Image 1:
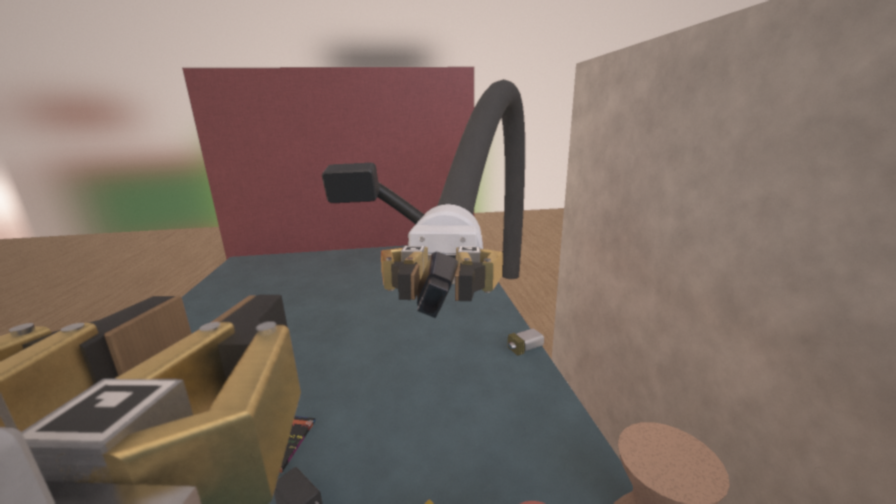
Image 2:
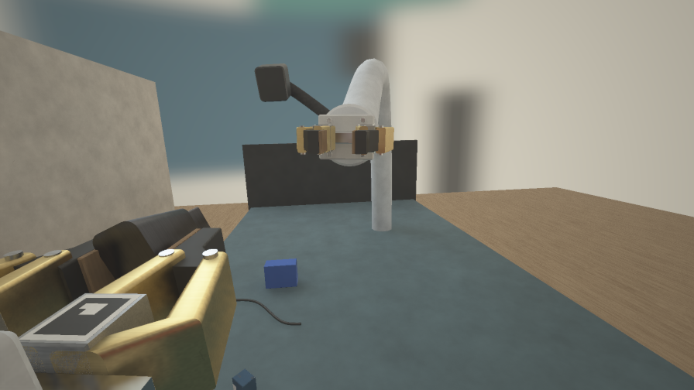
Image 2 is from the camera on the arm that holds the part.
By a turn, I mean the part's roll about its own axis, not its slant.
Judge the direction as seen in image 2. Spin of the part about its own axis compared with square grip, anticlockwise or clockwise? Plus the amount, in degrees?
23.0° anticlockwise
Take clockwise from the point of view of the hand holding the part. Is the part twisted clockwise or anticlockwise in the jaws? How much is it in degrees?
23.0° anticlockwise
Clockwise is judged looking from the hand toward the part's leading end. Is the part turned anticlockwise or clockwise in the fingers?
anticlockwise
